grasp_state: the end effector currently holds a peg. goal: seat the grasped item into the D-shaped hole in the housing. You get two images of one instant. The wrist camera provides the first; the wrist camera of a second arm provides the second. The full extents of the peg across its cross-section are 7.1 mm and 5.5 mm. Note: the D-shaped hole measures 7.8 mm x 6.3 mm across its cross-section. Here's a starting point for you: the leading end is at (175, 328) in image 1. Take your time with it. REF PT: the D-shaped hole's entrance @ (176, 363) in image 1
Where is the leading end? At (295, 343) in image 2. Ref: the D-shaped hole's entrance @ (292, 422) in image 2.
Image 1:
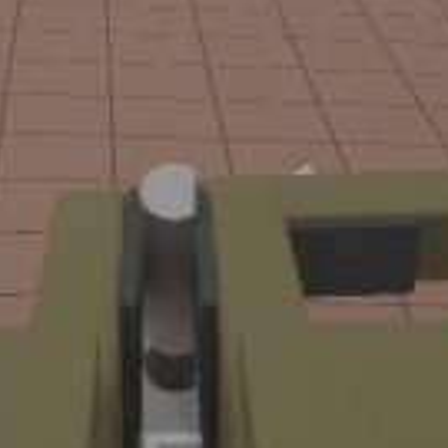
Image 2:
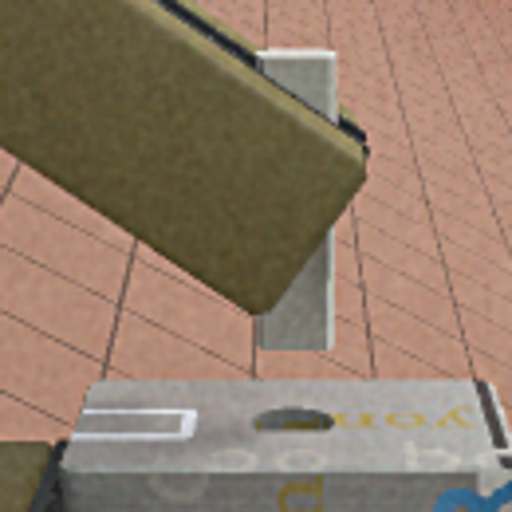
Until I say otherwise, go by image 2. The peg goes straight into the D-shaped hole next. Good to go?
Yes. It's lined up and straight, so guide it straight in.
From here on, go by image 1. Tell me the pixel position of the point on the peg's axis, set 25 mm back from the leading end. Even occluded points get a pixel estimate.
(174, 200)
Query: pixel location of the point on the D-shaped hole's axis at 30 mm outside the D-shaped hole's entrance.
(174, 216)
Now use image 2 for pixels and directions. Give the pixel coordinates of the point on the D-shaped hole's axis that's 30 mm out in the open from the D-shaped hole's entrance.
(292, 100)
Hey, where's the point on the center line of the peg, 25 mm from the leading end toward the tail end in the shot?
(296, 72)
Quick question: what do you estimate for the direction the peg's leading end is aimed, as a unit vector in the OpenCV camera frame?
[0.00, 0.98, 0.22]
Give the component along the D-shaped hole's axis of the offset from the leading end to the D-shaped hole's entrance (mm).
7.5 mm
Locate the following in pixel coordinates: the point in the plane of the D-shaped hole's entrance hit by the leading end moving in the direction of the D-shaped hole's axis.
(295, 422)
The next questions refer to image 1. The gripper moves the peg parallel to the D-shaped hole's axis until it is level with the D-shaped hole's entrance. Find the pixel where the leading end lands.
(176, 361)
